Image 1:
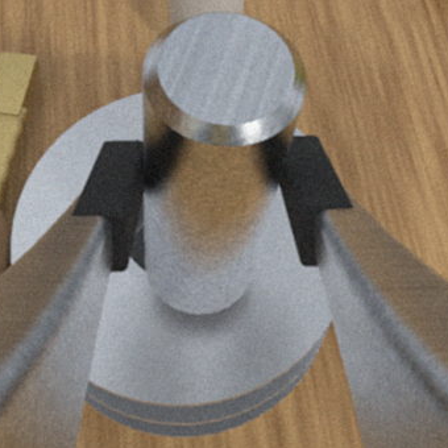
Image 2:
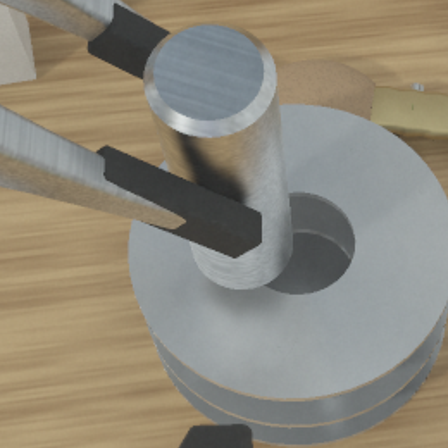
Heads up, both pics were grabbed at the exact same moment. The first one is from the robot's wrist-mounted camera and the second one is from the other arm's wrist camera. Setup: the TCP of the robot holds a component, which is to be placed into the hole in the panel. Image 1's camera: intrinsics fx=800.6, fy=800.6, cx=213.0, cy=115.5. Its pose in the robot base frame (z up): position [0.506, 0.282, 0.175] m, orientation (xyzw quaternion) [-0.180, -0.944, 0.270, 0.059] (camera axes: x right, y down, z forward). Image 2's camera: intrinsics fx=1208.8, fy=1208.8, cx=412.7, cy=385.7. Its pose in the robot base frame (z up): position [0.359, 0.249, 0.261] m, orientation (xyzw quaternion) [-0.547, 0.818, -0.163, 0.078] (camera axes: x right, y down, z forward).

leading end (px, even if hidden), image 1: (198, 264)
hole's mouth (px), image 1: (180, 224)
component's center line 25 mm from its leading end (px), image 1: (205, 213)
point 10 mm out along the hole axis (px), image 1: (179, 205)
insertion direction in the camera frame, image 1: [-0.01, 0.53, 0.85]
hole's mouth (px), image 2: (298, 242)
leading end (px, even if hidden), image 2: (243, 246)
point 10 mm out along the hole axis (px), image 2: (296, 221)
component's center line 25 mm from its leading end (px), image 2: (233, 196)
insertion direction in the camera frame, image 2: [-0.05, 0.35, 0.93]
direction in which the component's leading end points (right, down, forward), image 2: [-0.05, 0.30, 0.95]
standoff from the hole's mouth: 6.3 mm
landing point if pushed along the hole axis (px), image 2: (245, 259)
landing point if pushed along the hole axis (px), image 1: (198, 275)
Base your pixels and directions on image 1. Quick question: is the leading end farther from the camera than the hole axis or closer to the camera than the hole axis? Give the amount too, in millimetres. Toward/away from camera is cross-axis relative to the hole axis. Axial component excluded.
12.1 mm closer
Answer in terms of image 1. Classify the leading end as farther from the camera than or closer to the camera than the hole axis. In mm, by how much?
12.1 mm closer
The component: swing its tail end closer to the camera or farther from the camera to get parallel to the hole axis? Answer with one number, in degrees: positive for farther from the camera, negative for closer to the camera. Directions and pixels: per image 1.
0
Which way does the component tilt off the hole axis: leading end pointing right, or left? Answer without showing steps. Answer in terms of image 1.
left
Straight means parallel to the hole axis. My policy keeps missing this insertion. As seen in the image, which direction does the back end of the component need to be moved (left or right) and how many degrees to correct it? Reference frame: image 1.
Left, 3 degrees
